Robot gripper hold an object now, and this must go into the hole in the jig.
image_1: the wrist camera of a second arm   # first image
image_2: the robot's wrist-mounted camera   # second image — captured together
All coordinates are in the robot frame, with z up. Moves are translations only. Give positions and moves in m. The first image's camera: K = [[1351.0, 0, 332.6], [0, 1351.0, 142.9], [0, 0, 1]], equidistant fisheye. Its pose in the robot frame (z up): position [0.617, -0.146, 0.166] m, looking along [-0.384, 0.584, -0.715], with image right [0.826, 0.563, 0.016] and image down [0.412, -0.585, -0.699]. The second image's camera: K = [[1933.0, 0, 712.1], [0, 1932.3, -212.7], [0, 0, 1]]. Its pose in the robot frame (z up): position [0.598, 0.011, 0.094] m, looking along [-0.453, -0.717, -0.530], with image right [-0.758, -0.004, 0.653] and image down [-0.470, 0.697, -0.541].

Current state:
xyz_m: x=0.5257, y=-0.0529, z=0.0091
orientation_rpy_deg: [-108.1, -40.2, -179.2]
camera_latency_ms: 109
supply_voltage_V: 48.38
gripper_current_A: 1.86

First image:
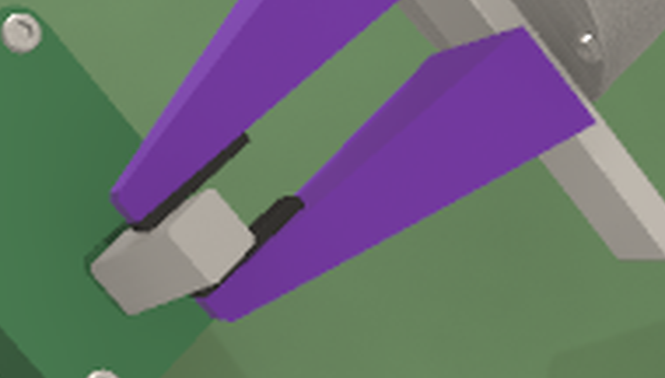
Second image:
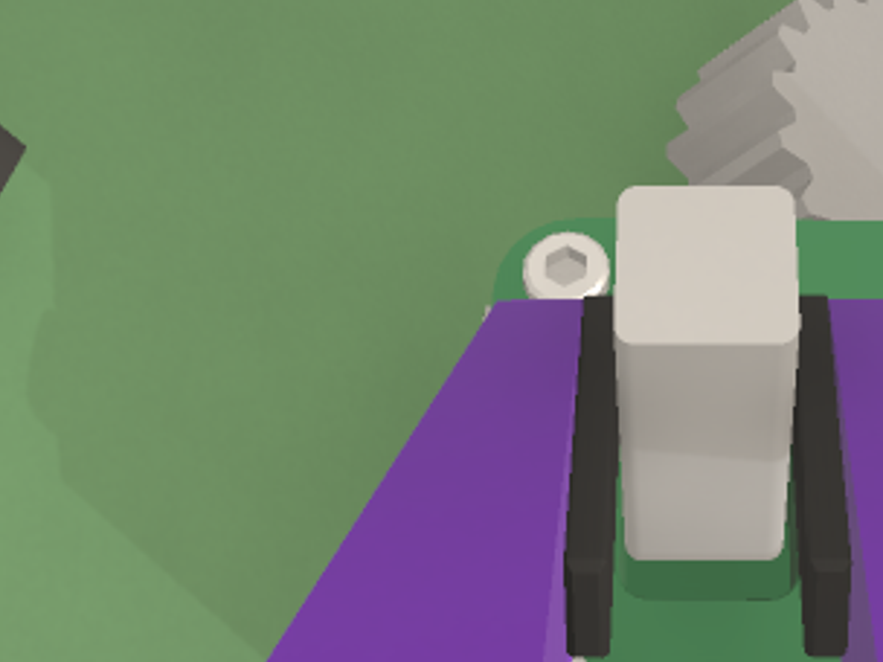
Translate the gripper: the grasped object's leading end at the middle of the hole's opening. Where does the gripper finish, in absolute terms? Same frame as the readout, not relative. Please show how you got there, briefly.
Now at x=0.5257, y=-0.0529, z=0.0091
Move by x=-0.0014, y=0.0009, z=-0.0011
x: 0.5257 - 0.0014 = 0.5243
y: -0.0529 + 0.0009 = -0.0520
z: 0.0091 - 0.0011 = 0.0080
So: x=0.5243, y=-0.0520, z=0.0080
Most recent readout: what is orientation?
[-108.1, -40.2, -179.2]
